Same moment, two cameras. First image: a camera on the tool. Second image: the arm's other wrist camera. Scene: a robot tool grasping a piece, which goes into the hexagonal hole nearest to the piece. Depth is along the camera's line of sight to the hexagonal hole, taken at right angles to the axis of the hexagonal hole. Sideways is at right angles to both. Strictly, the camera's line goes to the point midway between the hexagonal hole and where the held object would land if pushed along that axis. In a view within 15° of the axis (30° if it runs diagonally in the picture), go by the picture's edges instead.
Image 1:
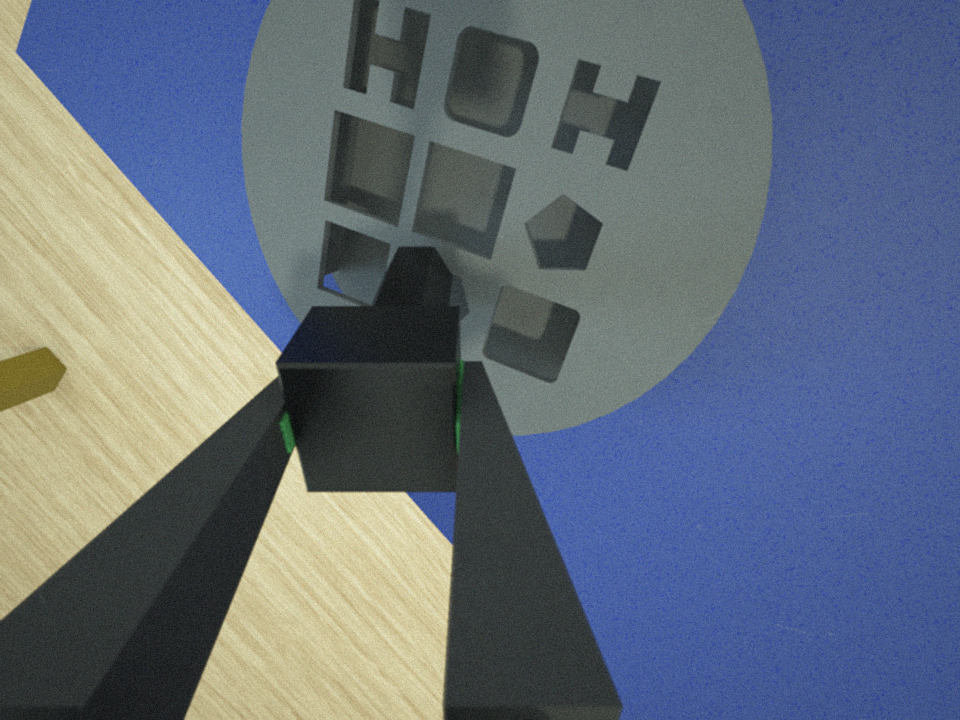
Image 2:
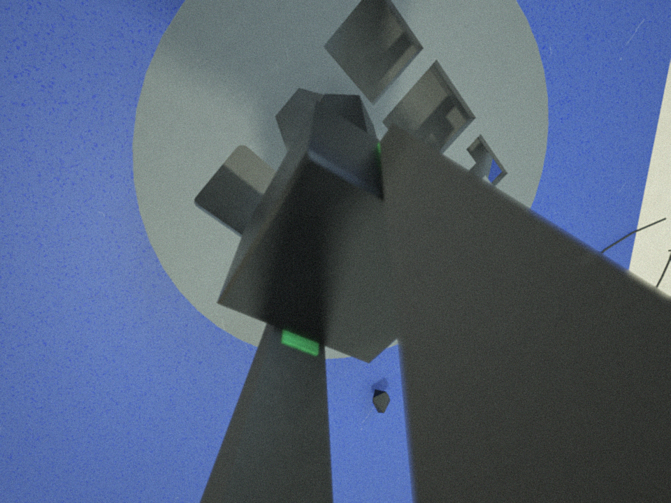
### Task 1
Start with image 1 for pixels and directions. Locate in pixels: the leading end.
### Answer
[418, 275]

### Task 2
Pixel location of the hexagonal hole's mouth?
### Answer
[437, 299]

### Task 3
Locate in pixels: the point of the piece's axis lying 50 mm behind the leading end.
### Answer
[404, 325]

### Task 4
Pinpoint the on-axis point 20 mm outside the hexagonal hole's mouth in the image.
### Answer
[419, 311]

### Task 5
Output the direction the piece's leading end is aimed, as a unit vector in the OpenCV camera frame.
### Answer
[0.00, -0.52, 0.85]

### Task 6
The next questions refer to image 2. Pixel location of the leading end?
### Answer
[340, 124]

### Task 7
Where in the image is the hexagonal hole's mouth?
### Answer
[309, 124]

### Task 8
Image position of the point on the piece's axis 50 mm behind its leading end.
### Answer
[342, 166]

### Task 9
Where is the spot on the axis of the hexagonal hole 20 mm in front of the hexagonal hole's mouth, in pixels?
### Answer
[320, 129]

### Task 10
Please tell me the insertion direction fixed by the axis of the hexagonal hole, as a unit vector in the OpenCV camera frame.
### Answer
[-0.29, -0.41, 0.87]

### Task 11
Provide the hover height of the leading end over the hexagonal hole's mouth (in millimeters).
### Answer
5 mm

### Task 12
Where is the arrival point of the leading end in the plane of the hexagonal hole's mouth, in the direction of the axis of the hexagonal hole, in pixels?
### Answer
[337, 123]

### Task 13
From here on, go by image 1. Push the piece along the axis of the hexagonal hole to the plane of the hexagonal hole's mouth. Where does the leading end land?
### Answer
[423, 273]

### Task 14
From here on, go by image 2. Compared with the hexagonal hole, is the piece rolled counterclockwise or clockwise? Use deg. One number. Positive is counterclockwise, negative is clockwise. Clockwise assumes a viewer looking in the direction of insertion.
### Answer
14.2

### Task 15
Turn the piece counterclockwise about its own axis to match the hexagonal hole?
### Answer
No

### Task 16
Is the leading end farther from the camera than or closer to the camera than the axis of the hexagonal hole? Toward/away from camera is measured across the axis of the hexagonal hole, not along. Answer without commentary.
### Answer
Farther

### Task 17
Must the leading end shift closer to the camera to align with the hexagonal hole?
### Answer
Yes

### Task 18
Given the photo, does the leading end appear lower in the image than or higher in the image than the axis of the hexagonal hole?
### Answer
Higher

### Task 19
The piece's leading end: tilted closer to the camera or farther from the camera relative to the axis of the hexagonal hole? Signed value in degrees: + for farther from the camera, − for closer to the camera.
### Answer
12.2

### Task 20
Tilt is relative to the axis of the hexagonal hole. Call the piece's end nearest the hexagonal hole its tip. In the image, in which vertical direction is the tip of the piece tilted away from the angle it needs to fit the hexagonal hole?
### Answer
Up

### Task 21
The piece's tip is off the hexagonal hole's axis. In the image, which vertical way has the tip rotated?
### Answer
Up
